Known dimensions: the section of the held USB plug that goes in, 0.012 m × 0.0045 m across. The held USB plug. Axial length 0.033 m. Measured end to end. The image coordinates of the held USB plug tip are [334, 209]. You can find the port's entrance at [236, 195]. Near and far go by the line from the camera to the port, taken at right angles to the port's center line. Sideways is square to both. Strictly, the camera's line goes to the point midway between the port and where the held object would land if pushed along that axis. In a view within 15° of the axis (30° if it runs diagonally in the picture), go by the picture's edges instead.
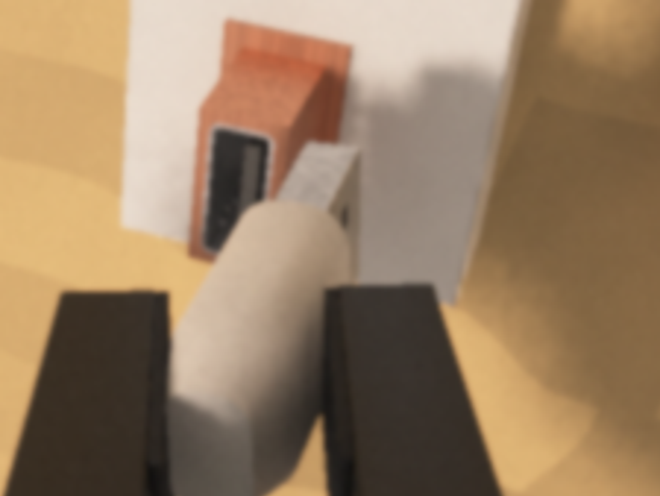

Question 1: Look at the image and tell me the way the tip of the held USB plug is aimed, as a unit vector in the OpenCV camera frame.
[0.29, -0.57, 0.77]

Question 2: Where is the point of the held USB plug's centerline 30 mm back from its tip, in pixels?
[224, 425]

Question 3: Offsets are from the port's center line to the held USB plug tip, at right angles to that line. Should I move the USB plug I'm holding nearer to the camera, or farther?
I should move it farther.

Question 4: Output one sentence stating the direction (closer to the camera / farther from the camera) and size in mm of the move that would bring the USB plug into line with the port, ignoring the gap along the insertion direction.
Move it 9 mm farther from the camera.

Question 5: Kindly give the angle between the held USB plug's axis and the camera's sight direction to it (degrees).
32°

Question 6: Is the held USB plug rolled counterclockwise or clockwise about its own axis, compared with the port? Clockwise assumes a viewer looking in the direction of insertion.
Counterclockwise

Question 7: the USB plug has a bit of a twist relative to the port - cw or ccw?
ccw

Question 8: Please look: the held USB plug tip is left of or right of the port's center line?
Right

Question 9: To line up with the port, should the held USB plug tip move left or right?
Left

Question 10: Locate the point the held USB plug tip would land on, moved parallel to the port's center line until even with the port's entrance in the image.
[356, 165]

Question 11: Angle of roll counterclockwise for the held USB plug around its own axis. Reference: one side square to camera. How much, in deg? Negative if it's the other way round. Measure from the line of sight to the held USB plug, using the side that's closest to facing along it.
24

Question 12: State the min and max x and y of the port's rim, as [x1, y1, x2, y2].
[203, 125, 271, 261]

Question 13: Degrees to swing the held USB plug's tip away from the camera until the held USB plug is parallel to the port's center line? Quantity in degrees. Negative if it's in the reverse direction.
0

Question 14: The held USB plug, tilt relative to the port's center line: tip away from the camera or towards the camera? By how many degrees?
0°

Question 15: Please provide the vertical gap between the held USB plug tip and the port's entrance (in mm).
8 mm

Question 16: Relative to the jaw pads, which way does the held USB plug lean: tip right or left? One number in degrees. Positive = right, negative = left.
17

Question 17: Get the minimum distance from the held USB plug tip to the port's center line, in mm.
12 mm
